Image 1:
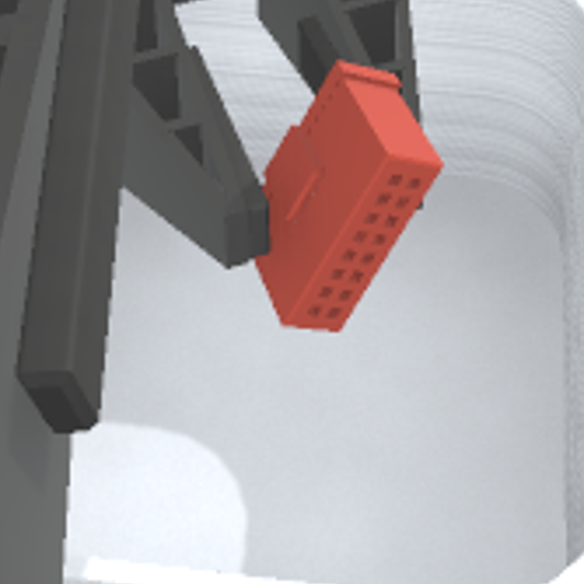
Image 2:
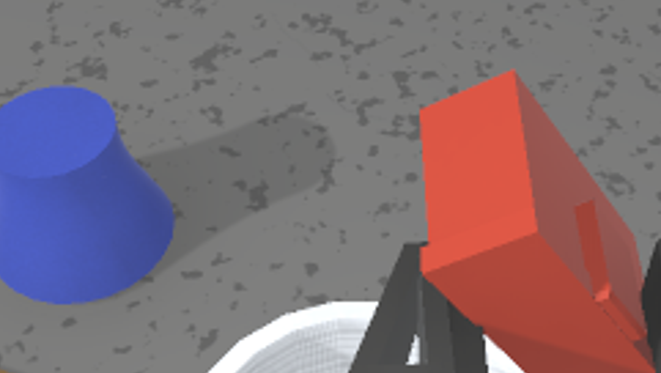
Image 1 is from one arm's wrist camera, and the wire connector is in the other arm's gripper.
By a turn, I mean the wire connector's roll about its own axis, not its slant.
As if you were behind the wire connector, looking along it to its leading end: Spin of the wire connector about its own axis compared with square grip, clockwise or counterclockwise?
counterclockwise
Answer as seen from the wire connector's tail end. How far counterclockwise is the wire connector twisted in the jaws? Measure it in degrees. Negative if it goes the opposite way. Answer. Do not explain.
31.0
